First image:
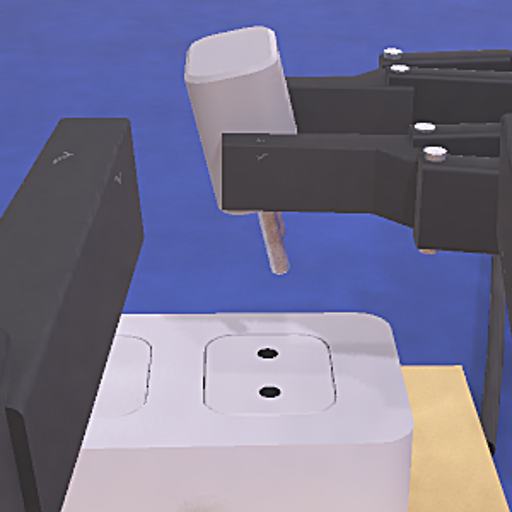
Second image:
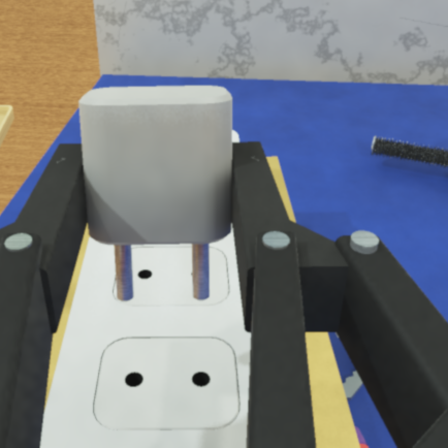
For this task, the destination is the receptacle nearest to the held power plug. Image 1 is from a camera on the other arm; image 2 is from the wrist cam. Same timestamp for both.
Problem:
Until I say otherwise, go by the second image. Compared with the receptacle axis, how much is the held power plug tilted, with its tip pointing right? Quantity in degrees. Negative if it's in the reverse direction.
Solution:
-1

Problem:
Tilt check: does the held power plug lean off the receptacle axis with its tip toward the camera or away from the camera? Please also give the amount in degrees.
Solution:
Toward, 14 degrees

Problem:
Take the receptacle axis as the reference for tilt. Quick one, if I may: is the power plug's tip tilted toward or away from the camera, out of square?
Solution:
Toward

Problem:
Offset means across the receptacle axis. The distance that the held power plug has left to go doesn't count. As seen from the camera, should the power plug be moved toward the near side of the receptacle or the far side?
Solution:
far

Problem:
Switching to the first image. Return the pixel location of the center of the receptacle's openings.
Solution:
x=268, y=372

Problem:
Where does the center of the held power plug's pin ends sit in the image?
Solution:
x=279, y=253

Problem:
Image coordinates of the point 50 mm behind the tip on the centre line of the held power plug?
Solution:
x=231, y=58

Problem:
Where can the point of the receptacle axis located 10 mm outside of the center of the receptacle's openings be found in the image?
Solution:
x=269, y=336

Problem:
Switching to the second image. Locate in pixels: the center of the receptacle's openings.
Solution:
x=167, y=379

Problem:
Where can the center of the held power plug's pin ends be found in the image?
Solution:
x=163, y=298

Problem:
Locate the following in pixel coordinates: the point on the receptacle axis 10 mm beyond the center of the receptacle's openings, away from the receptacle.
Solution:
x=166, y=354

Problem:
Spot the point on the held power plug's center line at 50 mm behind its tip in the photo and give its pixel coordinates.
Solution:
x=156, y=100

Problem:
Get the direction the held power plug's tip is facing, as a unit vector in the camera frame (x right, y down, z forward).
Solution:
[0.02, 0.96, 0.28]

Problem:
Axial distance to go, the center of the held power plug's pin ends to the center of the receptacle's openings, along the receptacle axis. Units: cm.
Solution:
3.25 cm

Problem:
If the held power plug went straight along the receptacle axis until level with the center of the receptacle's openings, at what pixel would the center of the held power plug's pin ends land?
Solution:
x=167, y=385

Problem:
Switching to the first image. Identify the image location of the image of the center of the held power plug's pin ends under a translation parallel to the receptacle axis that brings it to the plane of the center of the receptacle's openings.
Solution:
x=277, y=372
